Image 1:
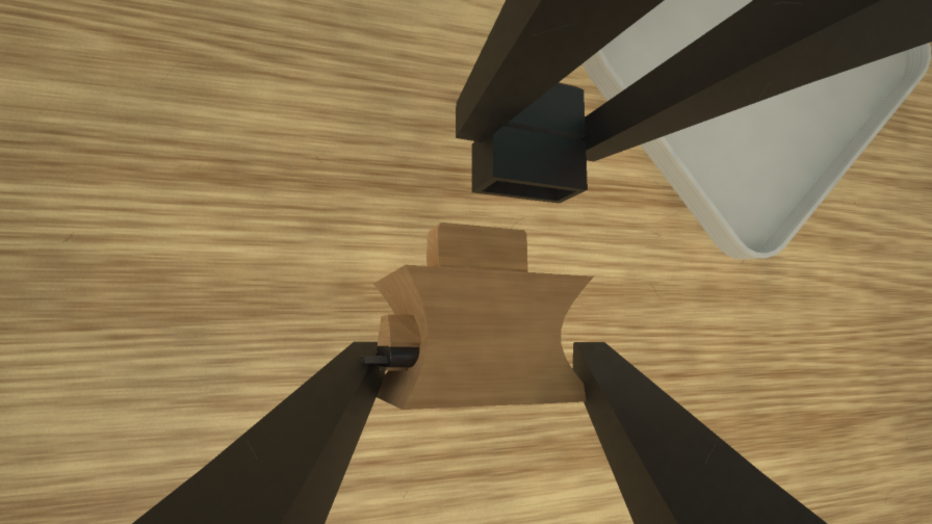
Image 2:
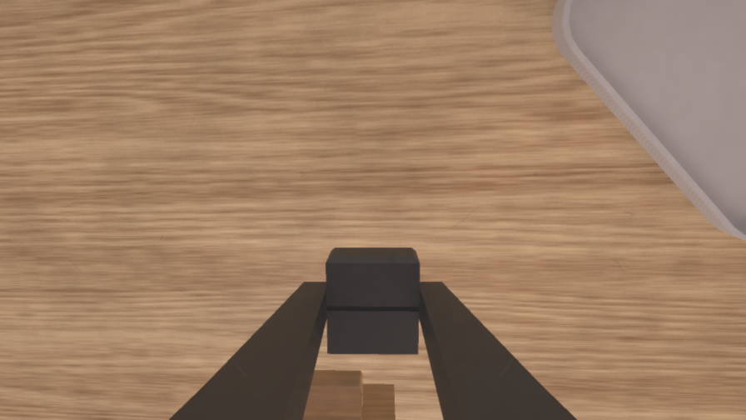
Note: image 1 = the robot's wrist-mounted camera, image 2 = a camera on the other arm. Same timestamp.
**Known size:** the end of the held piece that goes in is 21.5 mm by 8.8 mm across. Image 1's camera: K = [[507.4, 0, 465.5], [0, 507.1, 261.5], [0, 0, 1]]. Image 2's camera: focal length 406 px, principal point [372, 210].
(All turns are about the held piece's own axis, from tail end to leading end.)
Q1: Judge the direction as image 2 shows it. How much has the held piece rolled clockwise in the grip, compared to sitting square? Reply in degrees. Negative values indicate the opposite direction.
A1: -23

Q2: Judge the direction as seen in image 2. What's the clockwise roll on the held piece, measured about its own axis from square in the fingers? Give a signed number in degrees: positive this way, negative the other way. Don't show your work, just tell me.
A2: -23
